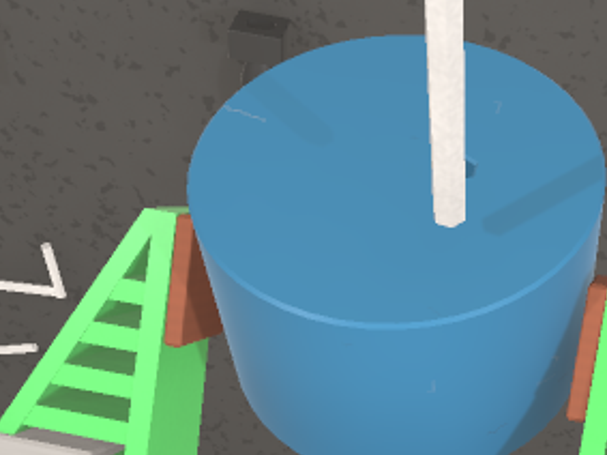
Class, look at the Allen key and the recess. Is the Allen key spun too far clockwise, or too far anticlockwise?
anticlockwise
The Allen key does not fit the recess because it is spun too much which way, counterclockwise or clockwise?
counterclockwise
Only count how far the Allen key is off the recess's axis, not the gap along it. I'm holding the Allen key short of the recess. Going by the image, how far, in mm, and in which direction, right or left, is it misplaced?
1.3 mm, left
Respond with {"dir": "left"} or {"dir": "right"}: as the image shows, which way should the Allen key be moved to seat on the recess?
{"dir": "right"}
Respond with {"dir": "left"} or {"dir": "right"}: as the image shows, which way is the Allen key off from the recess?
{"dir": "left"}
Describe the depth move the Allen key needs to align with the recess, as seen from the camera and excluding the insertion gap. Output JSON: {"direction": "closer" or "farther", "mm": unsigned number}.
{"direction": "farther", "mm": 13.5}
